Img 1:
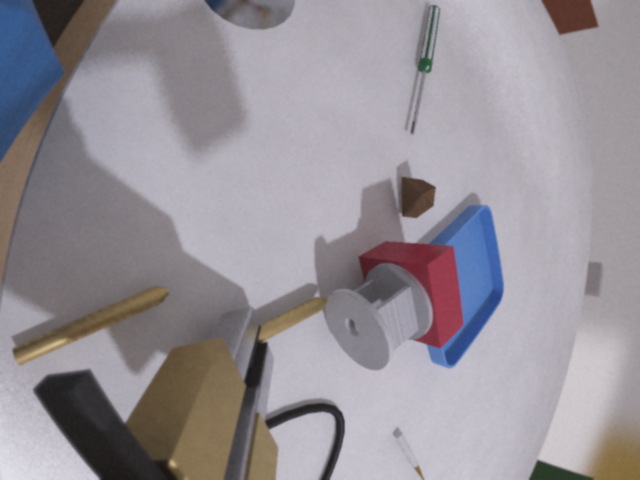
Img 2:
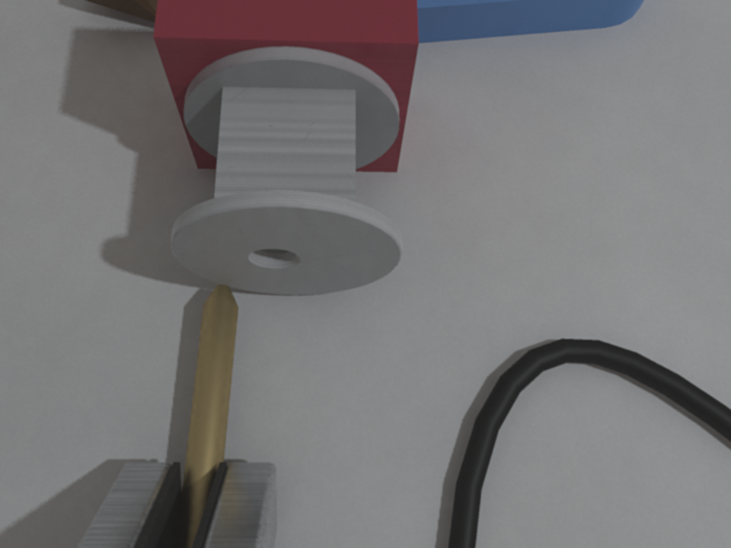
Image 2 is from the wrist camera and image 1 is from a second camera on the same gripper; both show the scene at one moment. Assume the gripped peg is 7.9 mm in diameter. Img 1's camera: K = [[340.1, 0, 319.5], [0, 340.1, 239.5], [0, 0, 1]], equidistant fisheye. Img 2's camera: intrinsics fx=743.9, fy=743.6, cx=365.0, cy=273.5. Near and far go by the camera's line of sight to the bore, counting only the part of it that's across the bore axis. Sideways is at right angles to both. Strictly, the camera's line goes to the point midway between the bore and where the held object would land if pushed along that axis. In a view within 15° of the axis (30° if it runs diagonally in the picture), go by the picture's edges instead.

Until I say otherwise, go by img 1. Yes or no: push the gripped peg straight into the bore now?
No. Swing the gripped peg's back end 2 degrees toward the bottom of the picture, pivoting on its tip. Shift the gripped peg 19 mm toward the bottom of the picture and 7 mm nearer to the camera. Then guide it straight in.
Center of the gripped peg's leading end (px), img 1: (325, 299)
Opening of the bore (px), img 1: (352, 327)
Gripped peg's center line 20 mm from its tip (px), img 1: (294, 316)
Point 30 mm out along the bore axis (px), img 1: (305, 358)
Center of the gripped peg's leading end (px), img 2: (223, 286)
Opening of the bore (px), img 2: (274, 259)
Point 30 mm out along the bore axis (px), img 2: (268, 403)
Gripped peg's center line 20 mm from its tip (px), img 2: (213, 373)
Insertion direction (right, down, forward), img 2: [0.00, -0.93, 0.36]
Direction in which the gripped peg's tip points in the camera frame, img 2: [0.03, -0.94, 0.35]
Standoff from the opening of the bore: 0 mm
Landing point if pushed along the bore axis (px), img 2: (223, 285)
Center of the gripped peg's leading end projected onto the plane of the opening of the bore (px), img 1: (325, 299)
